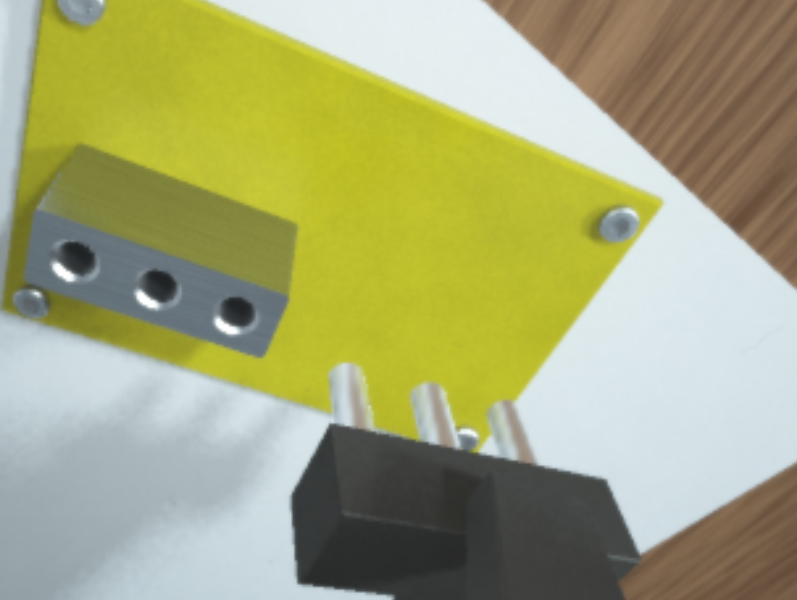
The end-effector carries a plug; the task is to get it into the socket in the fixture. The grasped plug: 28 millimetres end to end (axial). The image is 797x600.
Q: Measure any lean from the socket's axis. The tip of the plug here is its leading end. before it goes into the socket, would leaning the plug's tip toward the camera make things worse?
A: yes
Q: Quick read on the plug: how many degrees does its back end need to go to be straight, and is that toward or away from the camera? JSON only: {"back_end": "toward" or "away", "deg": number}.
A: {"back_end": "toward", "deg": 1.8}
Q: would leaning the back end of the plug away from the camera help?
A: no
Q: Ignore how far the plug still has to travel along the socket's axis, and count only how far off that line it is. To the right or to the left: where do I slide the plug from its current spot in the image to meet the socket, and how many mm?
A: To the left, 39.4 mm
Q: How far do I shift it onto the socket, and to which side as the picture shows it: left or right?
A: 39.4 mm to the left
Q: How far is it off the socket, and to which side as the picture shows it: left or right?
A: 39.4 mm to the right
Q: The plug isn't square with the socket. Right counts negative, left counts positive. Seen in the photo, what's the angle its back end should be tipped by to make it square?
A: 7.9°
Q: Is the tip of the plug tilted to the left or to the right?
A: The tip is tilted to the left.
